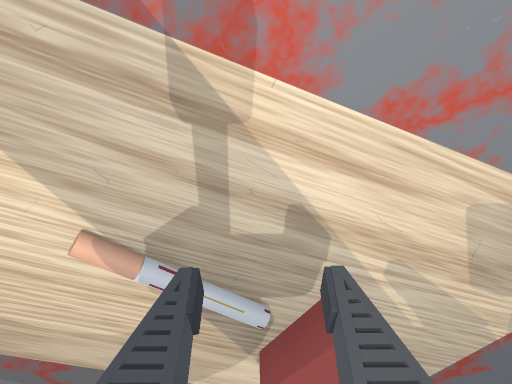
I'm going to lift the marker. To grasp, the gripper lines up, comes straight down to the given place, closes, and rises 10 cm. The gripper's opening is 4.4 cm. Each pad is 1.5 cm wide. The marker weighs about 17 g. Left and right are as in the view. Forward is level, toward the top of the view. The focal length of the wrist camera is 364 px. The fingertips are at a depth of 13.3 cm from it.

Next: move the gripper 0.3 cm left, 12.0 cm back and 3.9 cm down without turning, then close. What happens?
The fingers miss it, and close on air.

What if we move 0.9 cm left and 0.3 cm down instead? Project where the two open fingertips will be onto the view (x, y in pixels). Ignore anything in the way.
(178, 272) and (295, 271)

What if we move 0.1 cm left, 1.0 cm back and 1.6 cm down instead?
(205, 260) and (311, 259)

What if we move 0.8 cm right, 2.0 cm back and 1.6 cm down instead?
(228, 274) and (328, 273)

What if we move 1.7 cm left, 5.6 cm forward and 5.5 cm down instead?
(158, 70) and (275, 67)
